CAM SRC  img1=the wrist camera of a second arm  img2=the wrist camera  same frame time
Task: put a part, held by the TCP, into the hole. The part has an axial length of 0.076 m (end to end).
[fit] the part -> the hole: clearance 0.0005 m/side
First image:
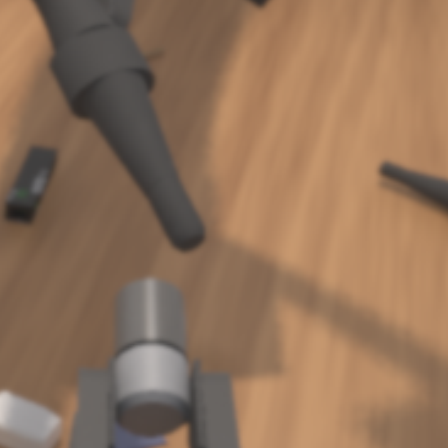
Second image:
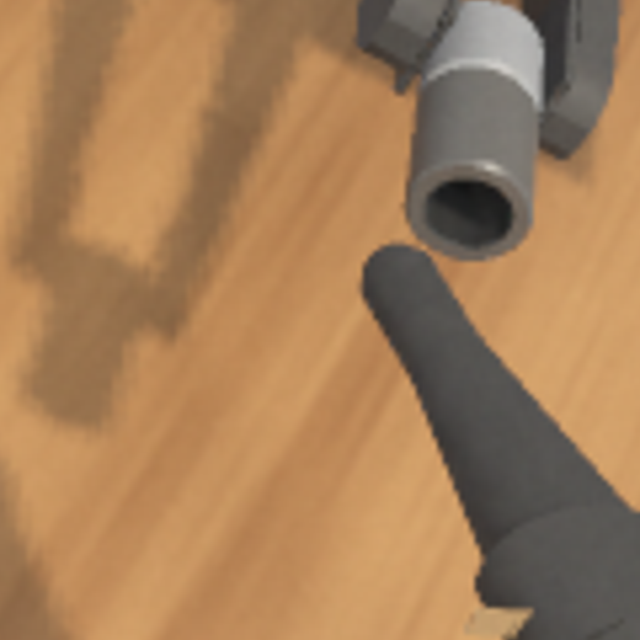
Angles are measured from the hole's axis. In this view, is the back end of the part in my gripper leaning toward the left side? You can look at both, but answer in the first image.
Yes

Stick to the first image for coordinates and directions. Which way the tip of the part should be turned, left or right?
It should be turned to the left.

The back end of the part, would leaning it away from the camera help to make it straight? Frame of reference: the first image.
Yes

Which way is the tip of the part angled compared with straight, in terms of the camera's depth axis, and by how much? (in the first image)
Away from the camera, 18°

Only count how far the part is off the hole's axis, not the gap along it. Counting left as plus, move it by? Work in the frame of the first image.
8 mm
